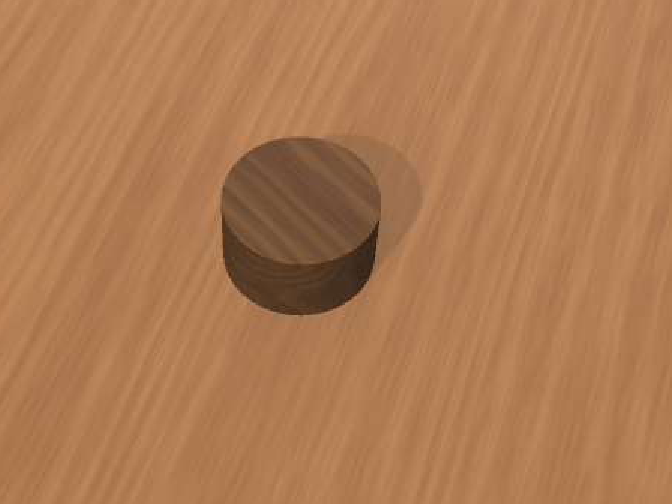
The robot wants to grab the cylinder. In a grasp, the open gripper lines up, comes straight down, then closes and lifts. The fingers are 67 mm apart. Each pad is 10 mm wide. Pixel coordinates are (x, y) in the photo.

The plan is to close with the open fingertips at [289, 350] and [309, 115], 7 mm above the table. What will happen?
It's held firmly, and lifts cleanly.
